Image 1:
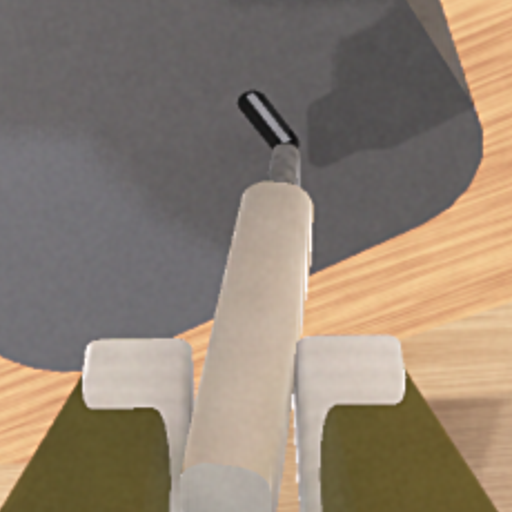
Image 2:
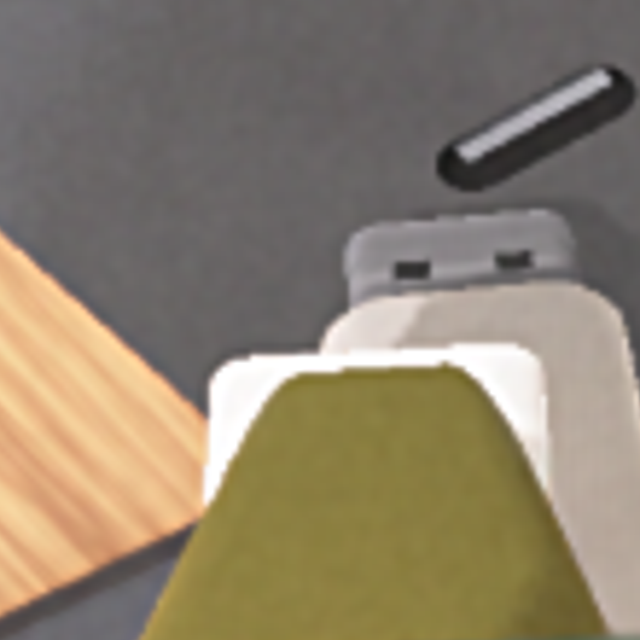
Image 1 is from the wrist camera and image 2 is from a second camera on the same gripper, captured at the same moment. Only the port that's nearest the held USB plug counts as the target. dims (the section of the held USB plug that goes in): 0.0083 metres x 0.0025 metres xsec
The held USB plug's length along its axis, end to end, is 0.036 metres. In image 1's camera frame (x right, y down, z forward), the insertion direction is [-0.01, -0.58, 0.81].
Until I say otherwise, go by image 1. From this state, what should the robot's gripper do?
Tilt the held USB plug's rear end 9° right and 3° to the far side, pivoting on its tip. Twist it 32° counterclockwise, as seen from its rear end. Shift the held USB plug 1.3 mm left and 3.2 mm to the near side. Then slide it straight in.
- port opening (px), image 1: [268, 123]
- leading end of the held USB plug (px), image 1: [285, 178]
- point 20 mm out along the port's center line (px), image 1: [276, 277]
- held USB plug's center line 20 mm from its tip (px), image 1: [257, 336]
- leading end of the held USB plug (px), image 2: [458, 242]
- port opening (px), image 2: [534, 129]
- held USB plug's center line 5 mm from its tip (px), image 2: [469, 322]
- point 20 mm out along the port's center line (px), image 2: [568, 542]
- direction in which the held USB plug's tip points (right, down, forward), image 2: [-0.06, -0.45, 0.89]
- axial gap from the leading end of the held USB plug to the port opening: 4.3 mm
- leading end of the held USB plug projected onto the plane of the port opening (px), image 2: [455, 163]
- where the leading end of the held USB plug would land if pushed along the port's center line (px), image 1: [284, 149]
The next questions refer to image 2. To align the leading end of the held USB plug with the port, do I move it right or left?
right
